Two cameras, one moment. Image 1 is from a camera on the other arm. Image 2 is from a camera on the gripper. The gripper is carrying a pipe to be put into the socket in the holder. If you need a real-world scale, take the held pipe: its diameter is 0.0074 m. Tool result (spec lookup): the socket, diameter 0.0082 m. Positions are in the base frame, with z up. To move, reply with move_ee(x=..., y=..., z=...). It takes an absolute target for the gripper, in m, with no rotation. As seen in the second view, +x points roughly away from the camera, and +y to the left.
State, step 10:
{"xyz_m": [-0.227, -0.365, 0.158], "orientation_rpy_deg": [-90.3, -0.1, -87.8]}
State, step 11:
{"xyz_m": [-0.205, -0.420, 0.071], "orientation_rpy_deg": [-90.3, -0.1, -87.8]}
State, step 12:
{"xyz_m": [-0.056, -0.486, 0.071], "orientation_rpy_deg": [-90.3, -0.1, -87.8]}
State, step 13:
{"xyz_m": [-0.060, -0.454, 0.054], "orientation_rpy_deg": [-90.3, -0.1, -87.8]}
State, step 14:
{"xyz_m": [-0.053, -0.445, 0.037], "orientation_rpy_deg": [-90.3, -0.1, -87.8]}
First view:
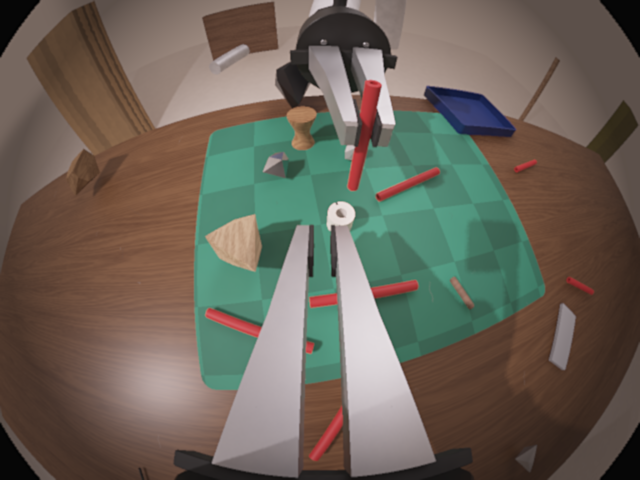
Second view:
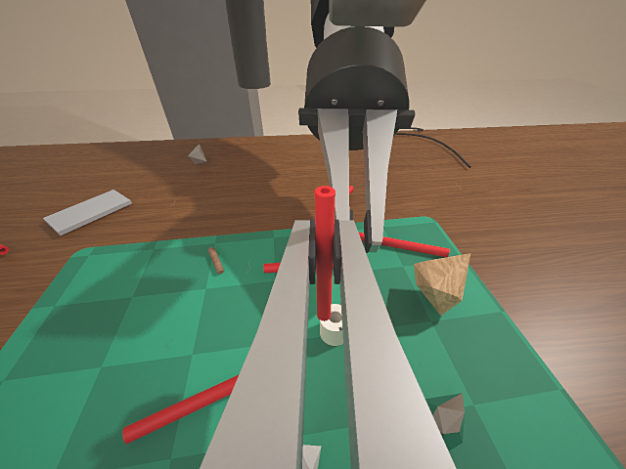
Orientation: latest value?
[-90.3, -0.1, -87.8]
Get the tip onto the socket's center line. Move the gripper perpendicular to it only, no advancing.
move_ee(x=-0.043, y=-0.452, z=0.037)
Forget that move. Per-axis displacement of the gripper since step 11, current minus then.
[0.152, -0.025, -0.034]
